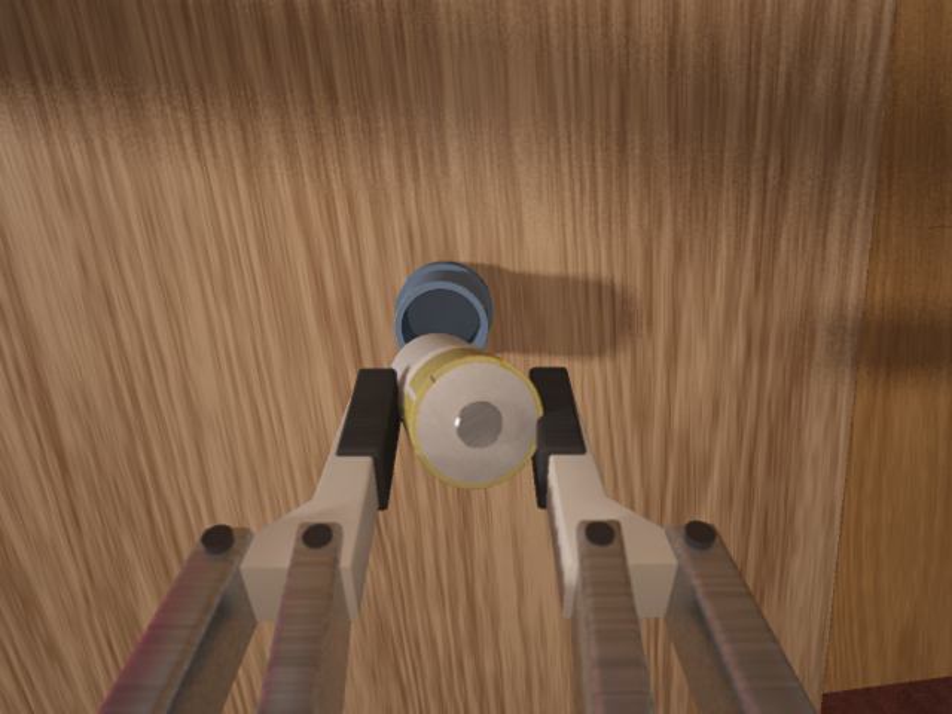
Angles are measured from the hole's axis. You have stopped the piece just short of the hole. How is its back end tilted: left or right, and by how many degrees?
Right, 10°
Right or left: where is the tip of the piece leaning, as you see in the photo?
left
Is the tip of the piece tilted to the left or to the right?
The tip is tilted to the left.
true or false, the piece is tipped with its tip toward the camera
false
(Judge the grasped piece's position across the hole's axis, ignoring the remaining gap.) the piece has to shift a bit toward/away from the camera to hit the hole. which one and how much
toward, 2.2 mm
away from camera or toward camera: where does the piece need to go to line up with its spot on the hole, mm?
toward camera, 2.2 mm
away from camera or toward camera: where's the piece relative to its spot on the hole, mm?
away from camera, 2.2 mm
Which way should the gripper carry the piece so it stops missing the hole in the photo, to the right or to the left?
It should carry it to the left.
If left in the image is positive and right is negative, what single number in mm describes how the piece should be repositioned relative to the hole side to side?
+1.5 mm
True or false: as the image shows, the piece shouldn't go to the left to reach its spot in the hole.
False
